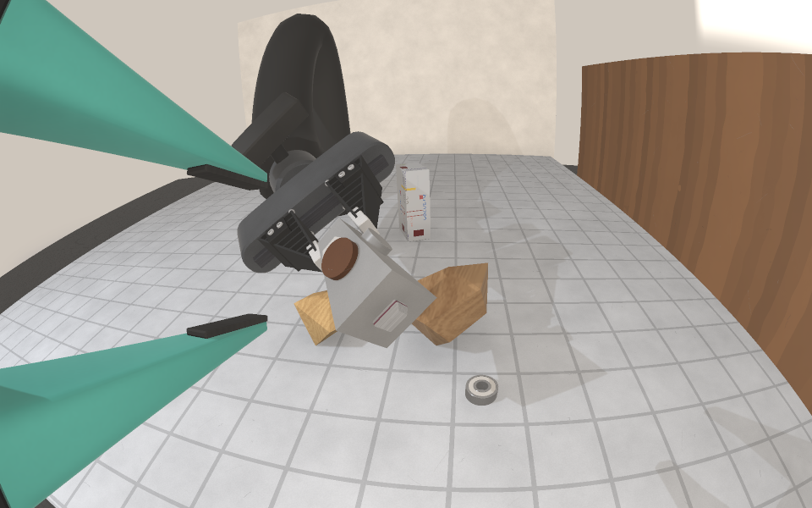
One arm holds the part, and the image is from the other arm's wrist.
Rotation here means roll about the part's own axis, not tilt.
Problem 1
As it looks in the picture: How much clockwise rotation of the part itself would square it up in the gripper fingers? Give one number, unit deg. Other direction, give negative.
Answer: 14

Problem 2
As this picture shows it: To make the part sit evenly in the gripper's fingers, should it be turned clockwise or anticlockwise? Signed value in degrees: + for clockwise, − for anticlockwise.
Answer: 14
